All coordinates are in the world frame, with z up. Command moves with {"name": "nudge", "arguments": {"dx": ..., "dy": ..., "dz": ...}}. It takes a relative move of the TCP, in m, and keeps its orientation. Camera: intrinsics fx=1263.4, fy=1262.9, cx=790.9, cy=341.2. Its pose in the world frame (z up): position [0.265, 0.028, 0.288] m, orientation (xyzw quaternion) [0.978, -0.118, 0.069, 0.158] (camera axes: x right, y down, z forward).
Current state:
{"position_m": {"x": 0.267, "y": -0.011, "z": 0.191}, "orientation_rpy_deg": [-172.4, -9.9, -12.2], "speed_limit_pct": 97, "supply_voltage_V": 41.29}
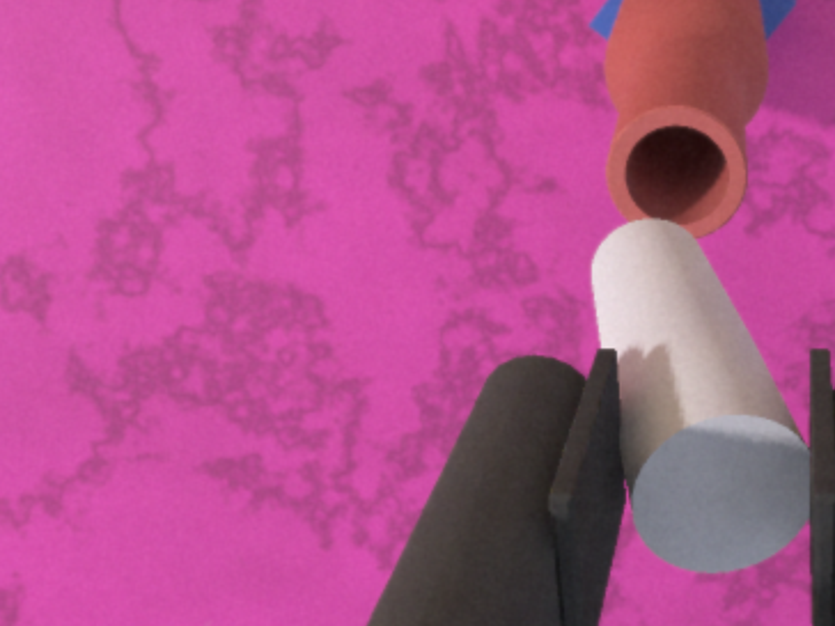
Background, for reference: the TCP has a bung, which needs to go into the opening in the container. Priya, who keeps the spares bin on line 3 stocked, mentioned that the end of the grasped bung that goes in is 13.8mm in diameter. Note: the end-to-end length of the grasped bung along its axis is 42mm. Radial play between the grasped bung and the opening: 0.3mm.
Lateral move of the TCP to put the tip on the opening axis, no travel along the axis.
{"name": "nudge", "arguments": {"dx": 0.001, "dy": -0.005, "dz": 0.000}}
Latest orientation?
[-172.4, -9.9, -12.2]
